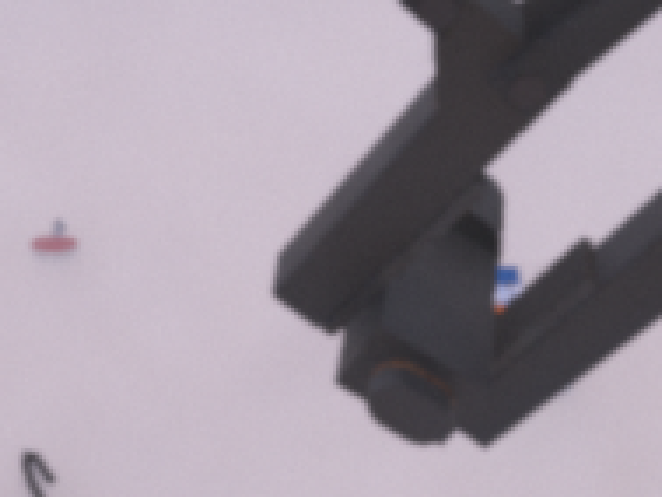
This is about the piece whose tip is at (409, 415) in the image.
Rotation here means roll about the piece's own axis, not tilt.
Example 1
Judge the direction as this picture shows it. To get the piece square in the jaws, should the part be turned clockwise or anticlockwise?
Clockwise
